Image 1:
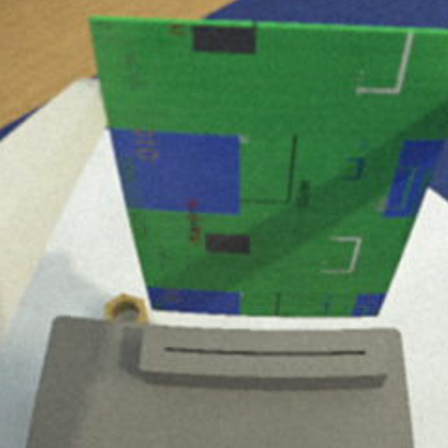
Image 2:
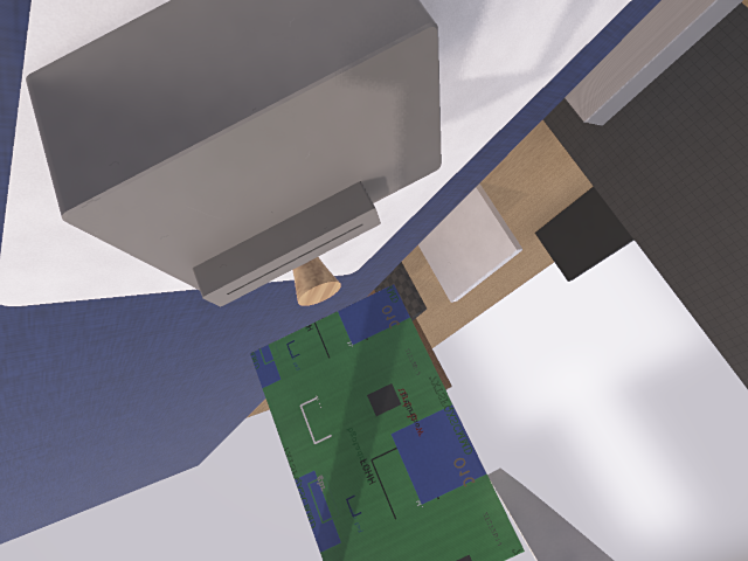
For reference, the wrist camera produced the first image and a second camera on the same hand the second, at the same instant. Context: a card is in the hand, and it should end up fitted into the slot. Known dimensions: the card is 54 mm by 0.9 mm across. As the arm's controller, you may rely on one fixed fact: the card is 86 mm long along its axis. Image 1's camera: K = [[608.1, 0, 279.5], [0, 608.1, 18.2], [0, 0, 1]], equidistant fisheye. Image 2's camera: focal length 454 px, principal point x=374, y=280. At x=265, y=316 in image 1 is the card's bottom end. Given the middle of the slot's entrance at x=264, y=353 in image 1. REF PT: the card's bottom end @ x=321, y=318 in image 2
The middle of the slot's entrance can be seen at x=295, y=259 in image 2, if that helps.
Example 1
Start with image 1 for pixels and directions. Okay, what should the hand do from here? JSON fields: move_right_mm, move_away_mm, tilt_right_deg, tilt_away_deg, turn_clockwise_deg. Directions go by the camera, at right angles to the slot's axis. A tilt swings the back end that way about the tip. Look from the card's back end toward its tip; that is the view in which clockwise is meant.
{"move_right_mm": 0.0, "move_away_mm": 0.0, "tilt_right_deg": -2, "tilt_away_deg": 0, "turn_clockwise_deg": 0}
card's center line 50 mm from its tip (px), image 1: x=274, y=191
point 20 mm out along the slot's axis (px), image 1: x=264, y=323
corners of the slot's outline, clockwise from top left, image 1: x=168, y=347, x=361, y=350, x=361, y=354, x=168, y=351
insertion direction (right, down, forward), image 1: [-0.02, 0.81, 0.59]
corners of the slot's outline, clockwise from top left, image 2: x=229, y=292, x=359, y=224, x=360, y=226, x=230, y=293
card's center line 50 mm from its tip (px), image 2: x=383, y=464
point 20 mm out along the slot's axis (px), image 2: x=317, y=307
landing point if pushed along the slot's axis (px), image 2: x=294, y=259
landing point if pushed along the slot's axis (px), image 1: x=264, y=353
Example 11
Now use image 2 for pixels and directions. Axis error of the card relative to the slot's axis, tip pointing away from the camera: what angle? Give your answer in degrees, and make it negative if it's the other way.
-0.4
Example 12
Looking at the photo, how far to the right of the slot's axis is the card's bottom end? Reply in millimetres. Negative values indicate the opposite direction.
0.0
